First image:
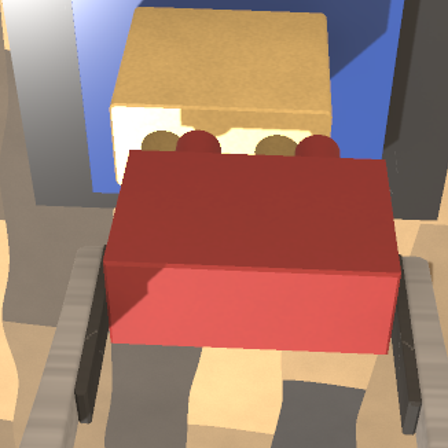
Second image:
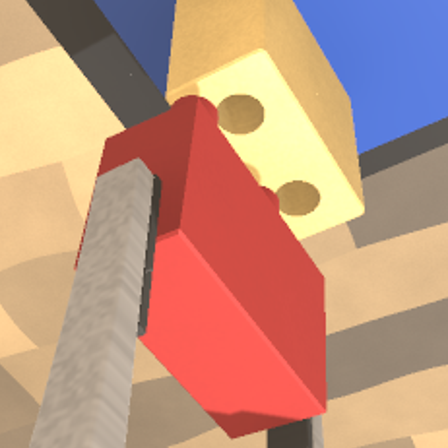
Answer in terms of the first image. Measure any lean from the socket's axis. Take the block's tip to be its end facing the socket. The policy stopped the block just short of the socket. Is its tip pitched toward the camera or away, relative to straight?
Its tip is pitched away from the camera.
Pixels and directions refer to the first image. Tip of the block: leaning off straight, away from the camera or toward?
Away
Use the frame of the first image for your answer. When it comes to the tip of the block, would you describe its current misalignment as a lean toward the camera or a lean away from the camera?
Away
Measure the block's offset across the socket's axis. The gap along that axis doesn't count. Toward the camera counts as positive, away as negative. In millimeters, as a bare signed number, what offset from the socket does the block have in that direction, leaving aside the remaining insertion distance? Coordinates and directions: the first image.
4.4
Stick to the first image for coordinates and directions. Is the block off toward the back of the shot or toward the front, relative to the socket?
Toward the front
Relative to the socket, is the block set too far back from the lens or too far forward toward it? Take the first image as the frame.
Too far forward toward the lens, 4.4 mm.
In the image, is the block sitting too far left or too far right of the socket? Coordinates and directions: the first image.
Right
